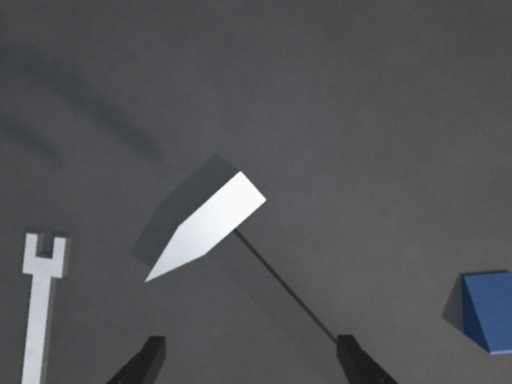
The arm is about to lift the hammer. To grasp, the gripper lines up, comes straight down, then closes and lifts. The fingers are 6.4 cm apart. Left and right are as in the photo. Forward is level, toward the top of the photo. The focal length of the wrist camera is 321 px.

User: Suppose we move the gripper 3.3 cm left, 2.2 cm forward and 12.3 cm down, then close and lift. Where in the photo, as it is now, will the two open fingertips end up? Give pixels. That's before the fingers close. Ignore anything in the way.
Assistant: (165, 229) and (250, 229)

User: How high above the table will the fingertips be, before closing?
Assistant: 1.4 cm

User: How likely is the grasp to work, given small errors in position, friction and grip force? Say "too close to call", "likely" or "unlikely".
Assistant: too close to call

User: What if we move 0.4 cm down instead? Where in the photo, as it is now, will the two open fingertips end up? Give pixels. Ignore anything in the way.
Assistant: (168, 341) and (333, 340)

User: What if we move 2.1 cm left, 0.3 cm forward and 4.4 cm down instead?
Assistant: (147, 293) and (272, 293)

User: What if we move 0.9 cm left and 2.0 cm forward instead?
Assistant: (139, 294) and (311, 293)

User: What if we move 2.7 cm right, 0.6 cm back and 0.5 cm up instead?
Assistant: (237, 371) and (413, 369)

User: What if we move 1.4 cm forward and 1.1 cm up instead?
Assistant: (156, 326) and (346, 325)
